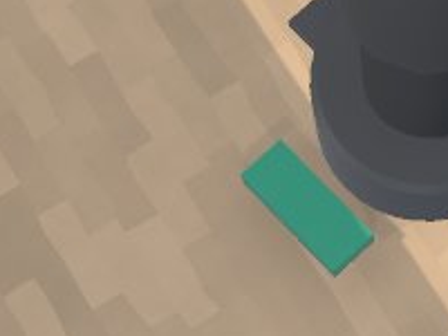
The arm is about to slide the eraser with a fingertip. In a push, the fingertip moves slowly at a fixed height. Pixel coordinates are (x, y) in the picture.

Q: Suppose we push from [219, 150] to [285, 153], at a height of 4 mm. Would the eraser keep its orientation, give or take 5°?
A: No
